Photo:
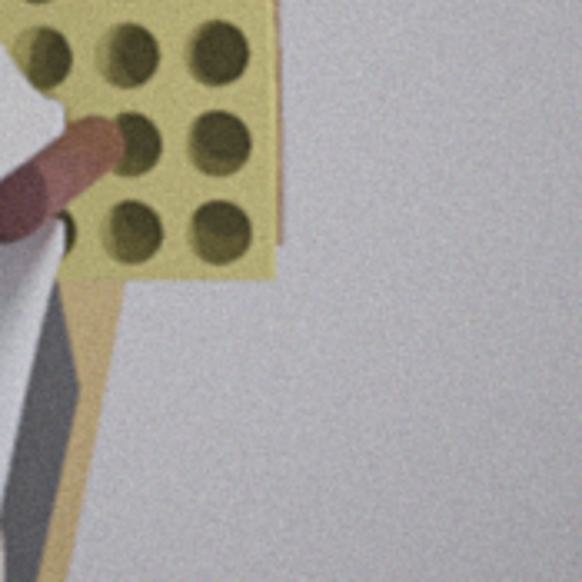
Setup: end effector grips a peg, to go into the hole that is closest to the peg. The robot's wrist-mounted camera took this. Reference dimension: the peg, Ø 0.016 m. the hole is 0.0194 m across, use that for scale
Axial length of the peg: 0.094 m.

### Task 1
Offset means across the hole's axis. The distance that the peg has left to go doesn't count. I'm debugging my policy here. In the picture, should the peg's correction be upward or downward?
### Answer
Downward
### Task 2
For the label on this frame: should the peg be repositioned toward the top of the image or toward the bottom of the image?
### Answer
Bottom
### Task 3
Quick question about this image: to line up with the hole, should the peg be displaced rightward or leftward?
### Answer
It should be displaced rightward.
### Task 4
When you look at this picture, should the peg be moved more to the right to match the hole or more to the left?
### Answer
right
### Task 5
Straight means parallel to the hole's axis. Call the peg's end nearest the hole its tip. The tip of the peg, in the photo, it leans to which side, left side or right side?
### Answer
left
